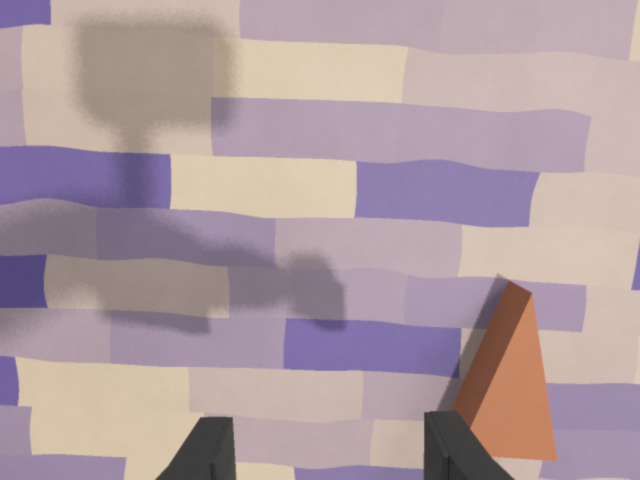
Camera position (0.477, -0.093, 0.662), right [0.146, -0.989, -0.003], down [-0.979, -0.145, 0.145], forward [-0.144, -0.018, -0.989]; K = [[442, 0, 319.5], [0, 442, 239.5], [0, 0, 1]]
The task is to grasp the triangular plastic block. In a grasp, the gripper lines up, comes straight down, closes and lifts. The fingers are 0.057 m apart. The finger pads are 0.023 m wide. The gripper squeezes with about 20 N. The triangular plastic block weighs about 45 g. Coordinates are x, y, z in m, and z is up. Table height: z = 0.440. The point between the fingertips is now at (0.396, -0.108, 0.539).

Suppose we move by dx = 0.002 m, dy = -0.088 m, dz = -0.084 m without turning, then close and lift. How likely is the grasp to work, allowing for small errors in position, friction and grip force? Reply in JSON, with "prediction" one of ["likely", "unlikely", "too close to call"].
{"prediction": "likely"}

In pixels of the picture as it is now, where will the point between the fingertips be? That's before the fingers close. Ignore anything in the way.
(503, 366)
